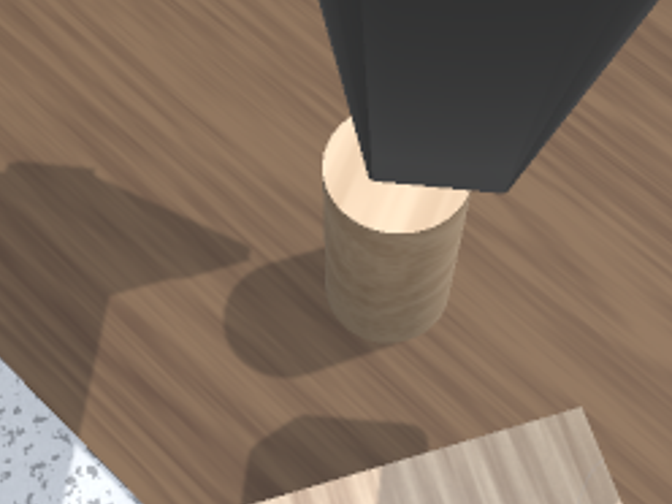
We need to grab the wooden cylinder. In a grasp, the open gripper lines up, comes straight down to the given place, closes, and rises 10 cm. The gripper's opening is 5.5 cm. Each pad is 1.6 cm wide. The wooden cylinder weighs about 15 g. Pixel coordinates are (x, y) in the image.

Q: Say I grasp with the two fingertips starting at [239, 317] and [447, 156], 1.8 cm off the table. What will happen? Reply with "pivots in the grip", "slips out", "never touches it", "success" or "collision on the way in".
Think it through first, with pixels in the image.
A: Way in: clear.
The fingers overlap it by 3.0 cm from their tips.
Width at the pads: 2.5 cm
Once gripped, the pads press on it head-on.
Weight: about 15 g
Center of mass: [392, 232], 0.8 cm horizontally from the middle of where it's gripped
The pads can hold that.
Answer: success
